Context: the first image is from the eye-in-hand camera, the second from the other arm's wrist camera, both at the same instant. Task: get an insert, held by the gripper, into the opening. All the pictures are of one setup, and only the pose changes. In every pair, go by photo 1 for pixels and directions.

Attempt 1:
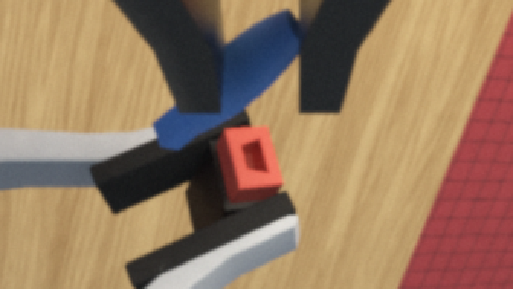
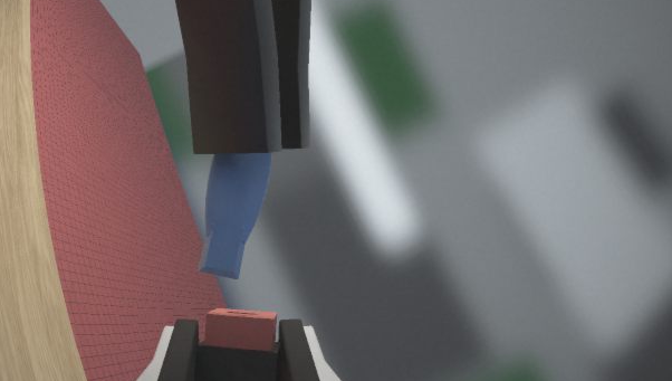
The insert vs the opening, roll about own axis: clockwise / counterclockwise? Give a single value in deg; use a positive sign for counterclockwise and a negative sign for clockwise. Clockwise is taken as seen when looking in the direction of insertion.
14

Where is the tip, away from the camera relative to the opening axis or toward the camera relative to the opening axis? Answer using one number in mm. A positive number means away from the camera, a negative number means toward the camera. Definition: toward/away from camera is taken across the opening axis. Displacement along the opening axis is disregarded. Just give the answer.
-12.1
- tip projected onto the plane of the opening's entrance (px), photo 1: (154, 157)

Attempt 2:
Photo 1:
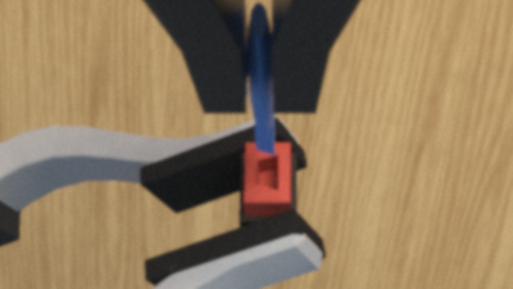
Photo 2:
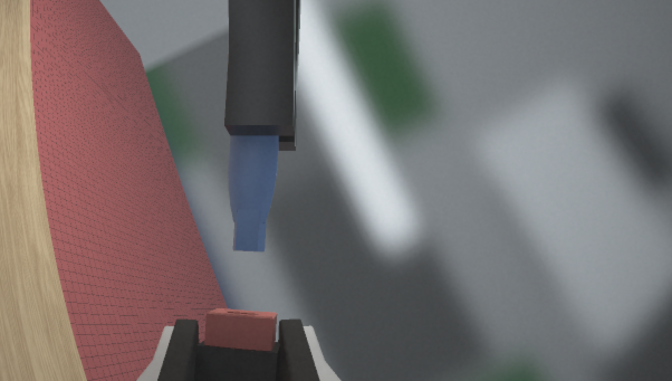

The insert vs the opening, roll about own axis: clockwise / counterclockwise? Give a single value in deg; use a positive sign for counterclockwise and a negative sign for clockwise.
0

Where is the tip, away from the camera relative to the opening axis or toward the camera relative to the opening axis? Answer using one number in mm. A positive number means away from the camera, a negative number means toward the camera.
0.0
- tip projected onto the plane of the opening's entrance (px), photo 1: (267, 171)
